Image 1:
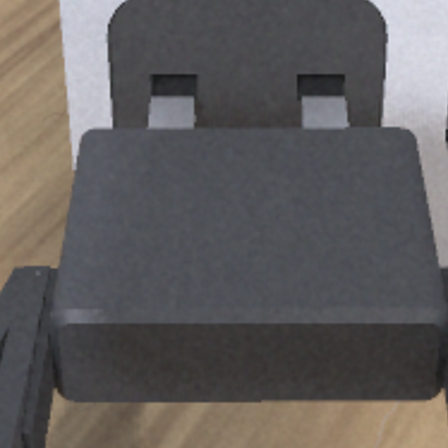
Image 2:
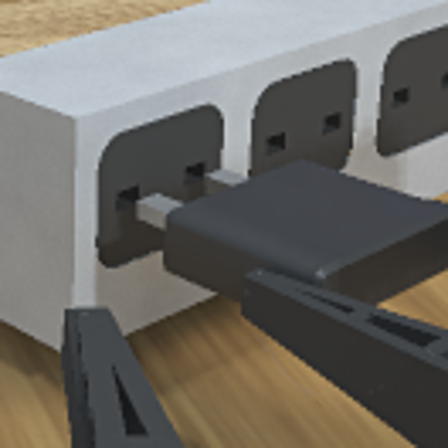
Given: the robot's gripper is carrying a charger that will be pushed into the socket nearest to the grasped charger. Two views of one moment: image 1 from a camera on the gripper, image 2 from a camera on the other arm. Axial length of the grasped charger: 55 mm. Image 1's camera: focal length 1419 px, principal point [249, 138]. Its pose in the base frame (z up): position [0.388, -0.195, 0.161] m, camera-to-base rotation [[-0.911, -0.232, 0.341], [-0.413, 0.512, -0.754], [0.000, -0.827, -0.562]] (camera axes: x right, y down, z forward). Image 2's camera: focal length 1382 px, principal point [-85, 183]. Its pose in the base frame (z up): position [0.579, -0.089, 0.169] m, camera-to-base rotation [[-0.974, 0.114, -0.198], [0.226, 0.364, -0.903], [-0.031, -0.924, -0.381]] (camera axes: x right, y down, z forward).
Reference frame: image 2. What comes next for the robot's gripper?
It's lined up and straight, so slide it straight in.
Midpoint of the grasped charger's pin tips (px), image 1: [248, 106]
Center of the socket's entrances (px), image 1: [247, 87]
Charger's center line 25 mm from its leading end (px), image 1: [248, 208]
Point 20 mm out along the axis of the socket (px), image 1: [247, 164]
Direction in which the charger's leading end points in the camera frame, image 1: [0.00, -0.56, 0.83]
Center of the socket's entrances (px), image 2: [161, 185]
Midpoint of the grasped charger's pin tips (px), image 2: [179, 192]
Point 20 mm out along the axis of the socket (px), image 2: [230, 212]
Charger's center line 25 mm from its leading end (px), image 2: [268, 226]
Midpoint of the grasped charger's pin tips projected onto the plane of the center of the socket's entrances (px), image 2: [161, 185]
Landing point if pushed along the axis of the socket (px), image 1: [248, 87]
